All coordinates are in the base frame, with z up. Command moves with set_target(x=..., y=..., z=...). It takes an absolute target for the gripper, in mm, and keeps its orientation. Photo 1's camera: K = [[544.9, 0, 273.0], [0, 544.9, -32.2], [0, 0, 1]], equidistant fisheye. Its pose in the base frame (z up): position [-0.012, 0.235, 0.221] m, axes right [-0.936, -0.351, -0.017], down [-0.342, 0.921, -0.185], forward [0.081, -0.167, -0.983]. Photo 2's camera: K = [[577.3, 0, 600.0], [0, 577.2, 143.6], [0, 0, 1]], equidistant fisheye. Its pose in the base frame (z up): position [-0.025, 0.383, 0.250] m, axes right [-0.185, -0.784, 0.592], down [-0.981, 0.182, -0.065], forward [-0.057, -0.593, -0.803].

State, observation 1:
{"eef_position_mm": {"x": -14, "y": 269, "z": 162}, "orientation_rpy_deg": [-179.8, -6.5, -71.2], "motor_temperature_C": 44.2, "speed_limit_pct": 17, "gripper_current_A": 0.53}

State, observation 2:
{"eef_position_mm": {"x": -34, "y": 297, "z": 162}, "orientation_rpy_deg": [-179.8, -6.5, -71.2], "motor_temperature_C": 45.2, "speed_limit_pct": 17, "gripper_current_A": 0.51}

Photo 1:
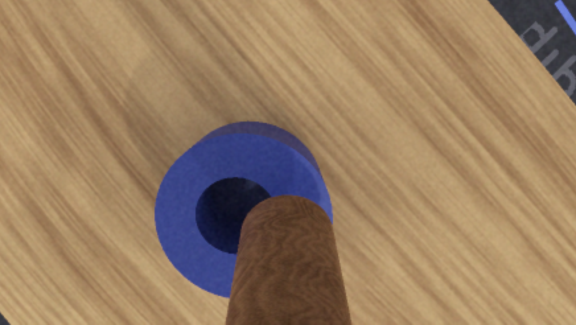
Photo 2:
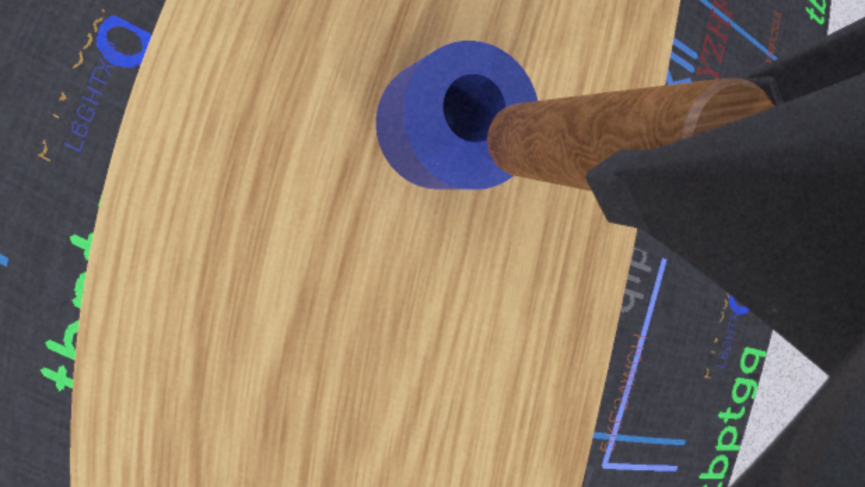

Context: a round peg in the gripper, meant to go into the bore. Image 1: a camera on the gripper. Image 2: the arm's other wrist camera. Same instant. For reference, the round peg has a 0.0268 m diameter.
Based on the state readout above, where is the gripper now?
{"x": -34, "y": 297, "z": 162}

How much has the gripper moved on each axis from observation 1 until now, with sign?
{"x": -20, "y": 28, "z": 0}

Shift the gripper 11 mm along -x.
set_target(x=-45, y=297, z=162)

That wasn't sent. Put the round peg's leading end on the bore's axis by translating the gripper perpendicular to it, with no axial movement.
set_target(x=-19, y=303, z=162)
